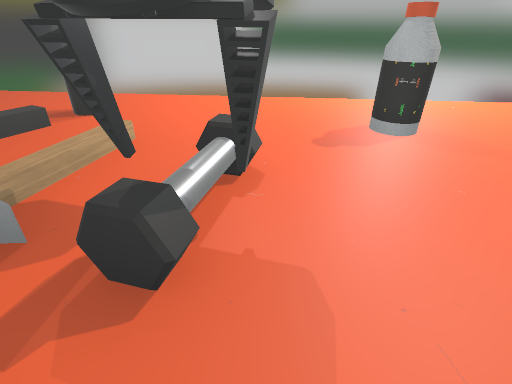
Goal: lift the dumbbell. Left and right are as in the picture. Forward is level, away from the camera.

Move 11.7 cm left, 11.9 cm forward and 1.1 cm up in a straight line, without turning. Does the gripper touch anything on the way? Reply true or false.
false
